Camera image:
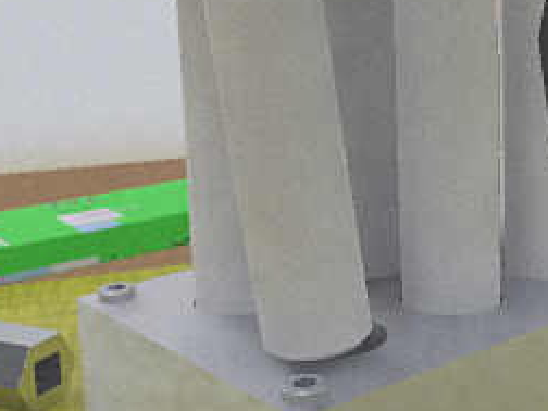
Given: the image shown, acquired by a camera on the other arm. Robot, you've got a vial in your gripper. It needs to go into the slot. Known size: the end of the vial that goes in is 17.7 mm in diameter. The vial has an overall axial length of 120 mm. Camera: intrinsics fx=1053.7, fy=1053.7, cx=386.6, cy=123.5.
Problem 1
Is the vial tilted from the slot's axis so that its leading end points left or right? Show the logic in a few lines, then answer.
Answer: Leading end at (318, 339)
50 mm back along its center line: (268, 32)
If it were straight, that would be at (305, 28)
The difference has a component of 37.5 px left
At about 6.59 px/mm, that's 37.5 / 6.59 = 5.7 mm
Its tail end leans asin(5.7 / 50) = 7° that way, so its leading end points right
Final answer: right
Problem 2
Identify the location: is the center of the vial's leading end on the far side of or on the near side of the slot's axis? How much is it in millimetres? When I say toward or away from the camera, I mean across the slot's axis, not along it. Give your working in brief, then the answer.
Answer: Leading end at (318, 339), slot at (332, 336)
Gap along the axis ≈ 1.0 mm
Pushed straight in, it lands at (318, 345)
Its miss has a component of 8.7 px to the near side
Scale that way ≈ 2.29 px/mm
Offset = 8.7 / 2.29 = 3.8 mm
Final answer: 3.8 mm to the near side
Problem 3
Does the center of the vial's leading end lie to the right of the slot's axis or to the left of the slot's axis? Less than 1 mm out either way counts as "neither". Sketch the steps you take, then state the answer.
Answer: Leading end at (318, 339), slot at (332, 336)
Gap along the axis ≈ 1.0 mm
Pushed straight in, it lands at (318, 345)
Its miss has a component of 14.4 px left
Scale that way ≈ 6.16 px/mm
Offset = 14.4 / 6.16 = 2.3 mm
Final answer: left
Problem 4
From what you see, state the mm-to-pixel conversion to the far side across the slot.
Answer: 2.2
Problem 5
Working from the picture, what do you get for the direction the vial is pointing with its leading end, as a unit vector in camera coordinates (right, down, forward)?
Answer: [0.14, 0.97, 0.19]
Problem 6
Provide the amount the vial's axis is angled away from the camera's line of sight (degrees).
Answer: 68
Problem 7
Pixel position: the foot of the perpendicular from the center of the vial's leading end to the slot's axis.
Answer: (332, 330)
